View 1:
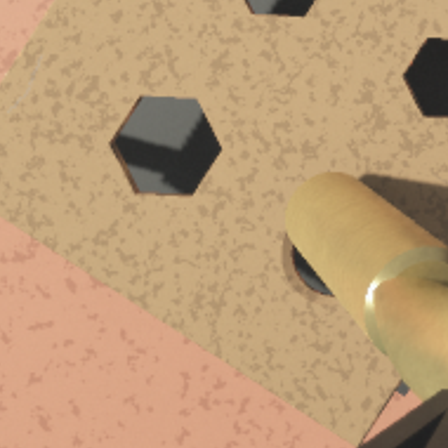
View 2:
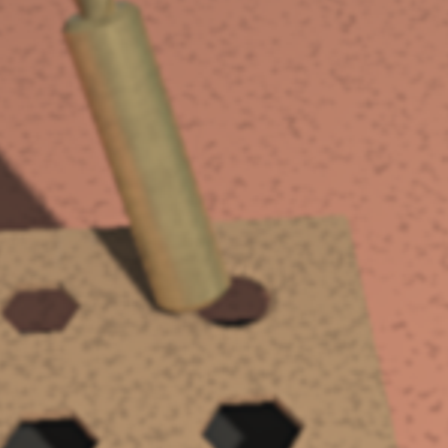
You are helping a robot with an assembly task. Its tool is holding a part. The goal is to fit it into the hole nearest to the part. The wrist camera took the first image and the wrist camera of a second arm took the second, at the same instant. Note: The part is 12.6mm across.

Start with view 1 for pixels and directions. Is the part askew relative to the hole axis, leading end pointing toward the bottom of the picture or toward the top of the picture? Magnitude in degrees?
1° up

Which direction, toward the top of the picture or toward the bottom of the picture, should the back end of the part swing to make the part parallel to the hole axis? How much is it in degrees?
1° up

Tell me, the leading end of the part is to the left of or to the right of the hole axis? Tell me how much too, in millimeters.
0.3 mm right

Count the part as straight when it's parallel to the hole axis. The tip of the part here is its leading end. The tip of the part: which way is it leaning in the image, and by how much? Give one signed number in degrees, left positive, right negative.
29°

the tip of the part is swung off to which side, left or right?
left

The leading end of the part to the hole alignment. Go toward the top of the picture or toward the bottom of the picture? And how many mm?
7.1 mm down

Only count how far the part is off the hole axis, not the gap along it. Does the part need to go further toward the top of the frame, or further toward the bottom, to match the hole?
Further toward the bottom

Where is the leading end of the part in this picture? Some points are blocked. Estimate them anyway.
(327, 212)

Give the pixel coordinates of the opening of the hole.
(333, 254)

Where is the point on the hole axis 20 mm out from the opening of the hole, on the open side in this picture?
(286, 295)

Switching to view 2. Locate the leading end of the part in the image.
(196, 298)

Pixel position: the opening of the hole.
(231, 296)

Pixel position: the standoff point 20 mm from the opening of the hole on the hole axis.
(231, 206)

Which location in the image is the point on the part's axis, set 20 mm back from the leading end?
(157, 185)

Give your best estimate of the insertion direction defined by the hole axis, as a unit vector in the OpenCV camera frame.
[-0.10, 0.61, 0.78]

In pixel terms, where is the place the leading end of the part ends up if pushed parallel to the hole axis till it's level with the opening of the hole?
(196, 313)

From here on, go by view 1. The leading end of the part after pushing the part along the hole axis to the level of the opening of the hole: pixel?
(335, 207)

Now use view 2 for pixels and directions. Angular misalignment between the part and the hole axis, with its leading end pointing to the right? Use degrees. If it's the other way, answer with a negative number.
17
